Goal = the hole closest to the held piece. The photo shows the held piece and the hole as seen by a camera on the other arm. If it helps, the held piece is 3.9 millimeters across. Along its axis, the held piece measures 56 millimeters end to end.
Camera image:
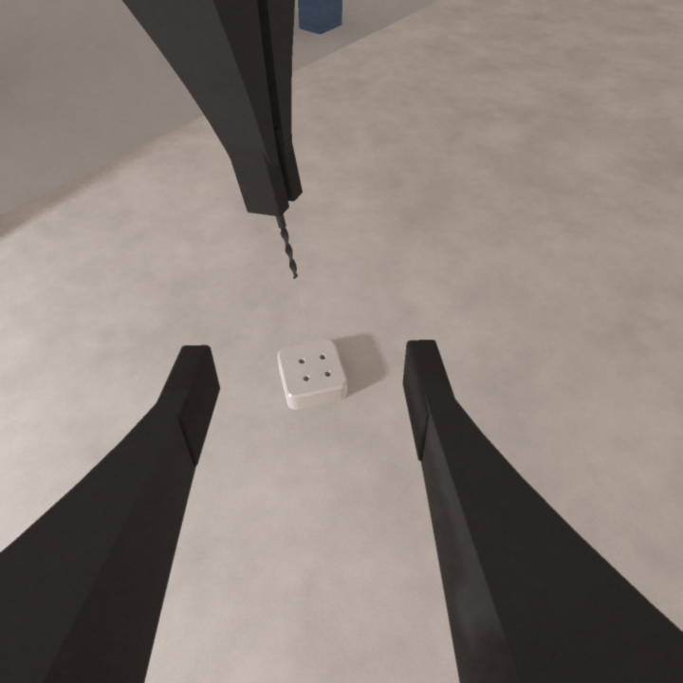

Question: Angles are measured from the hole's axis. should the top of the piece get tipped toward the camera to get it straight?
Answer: yes
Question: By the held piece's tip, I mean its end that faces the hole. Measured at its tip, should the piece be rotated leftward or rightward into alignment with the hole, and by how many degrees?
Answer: Leftward, 8°
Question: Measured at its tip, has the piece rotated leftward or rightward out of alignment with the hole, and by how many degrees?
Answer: Rightward, 8°
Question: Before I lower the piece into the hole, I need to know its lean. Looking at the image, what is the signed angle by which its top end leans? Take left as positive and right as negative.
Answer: 8°
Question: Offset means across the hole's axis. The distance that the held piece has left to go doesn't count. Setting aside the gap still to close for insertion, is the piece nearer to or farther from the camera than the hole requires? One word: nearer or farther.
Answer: farther
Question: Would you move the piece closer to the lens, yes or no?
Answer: Yes
